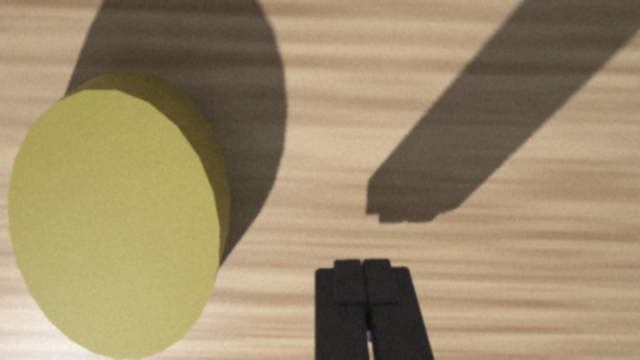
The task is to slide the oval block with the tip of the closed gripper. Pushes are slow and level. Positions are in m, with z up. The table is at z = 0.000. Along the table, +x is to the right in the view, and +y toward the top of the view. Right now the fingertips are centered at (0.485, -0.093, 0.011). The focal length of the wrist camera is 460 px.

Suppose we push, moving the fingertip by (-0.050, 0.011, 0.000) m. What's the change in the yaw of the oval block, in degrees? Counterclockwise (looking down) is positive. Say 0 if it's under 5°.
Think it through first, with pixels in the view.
The push goes from (361, 278) to (162, 244).
In the view, it goes mostly left.
The center of mass is at (127, 228). Projected to the push's height, it's at (122, 236).
The push's line passes through the center of mass.
Pushing left, through the center of mass, slides it with almost no turn.
Answer: 0
